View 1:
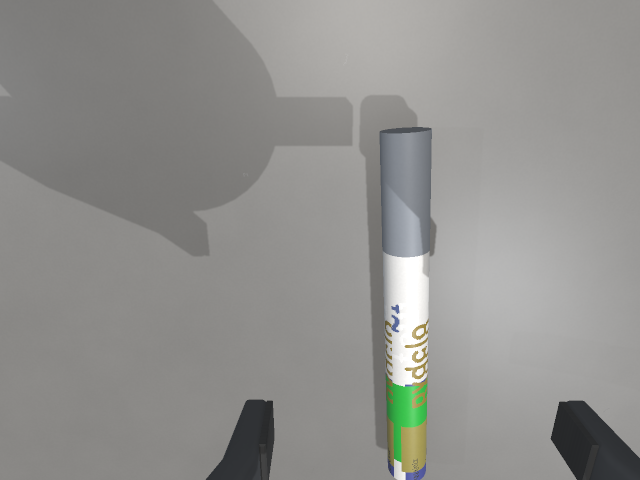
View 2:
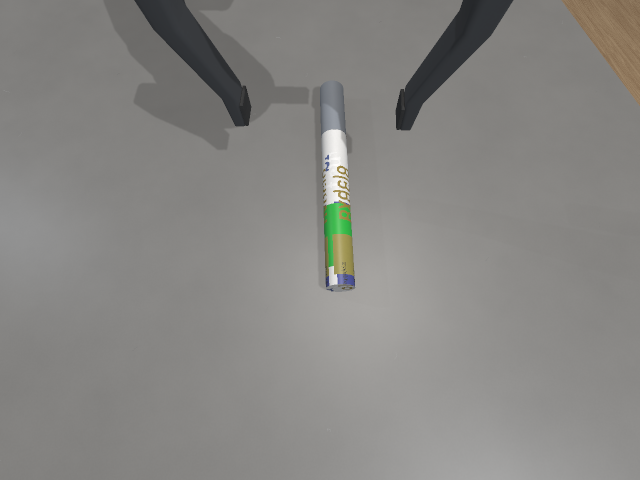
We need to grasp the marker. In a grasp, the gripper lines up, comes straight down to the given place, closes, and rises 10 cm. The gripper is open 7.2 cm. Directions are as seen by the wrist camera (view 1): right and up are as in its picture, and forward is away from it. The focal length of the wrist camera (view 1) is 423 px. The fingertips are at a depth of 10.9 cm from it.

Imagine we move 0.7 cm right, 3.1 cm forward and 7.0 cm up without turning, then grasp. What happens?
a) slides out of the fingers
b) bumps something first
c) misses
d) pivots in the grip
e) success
e

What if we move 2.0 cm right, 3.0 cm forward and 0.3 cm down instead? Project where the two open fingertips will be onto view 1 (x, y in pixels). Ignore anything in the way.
(344, 390) and (564, 391)

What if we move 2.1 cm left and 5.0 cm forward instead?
(232, 362) and (423, 362)

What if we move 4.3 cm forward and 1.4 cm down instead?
(286, 406) and (487, 407)
